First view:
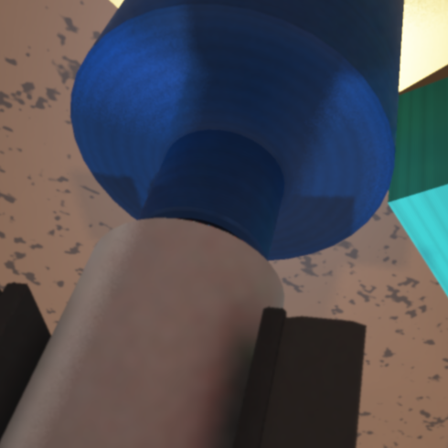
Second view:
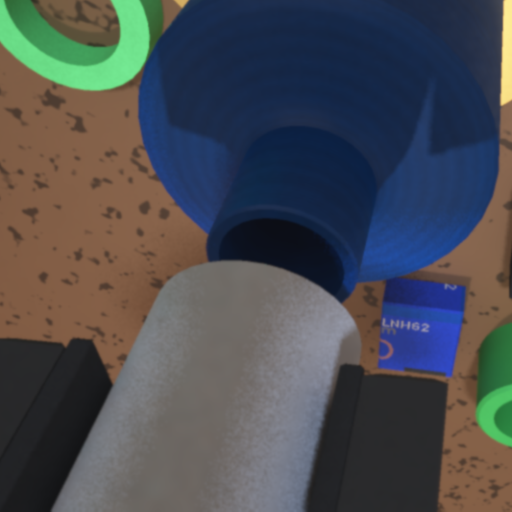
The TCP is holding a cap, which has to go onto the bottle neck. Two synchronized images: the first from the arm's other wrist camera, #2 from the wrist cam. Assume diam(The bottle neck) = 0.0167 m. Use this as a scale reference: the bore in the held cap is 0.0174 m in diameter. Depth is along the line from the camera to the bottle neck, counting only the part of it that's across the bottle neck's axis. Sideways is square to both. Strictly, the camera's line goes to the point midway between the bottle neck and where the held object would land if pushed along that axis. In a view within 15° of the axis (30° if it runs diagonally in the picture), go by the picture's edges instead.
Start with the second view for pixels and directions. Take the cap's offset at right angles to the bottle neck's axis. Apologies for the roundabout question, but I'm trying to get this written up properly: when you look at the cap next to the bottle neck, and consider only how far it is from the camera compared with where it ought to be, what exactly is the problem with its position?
It's too far from the camera
